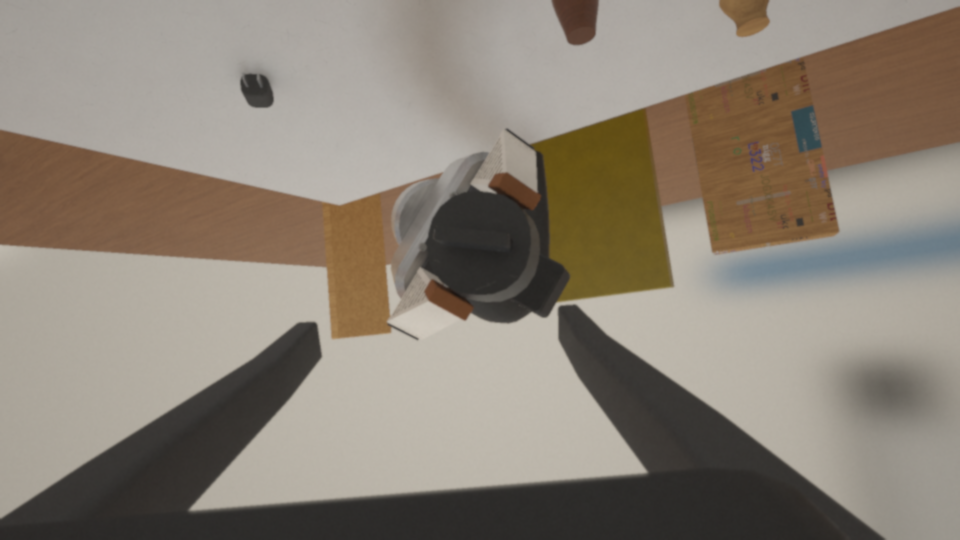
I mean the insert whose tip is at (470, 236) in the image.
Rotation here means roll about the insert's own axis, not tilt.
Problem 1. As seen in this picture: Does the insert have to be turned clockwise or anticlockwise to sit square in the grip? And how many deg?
24.9 degrees clockwise

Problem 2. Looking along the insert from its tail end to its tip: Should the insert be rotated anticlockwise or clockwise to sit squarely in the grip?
anticlockwise

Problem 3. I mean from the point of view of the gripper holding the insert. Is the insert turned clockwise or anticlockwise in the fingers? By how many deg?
24.9 degrees clockwise
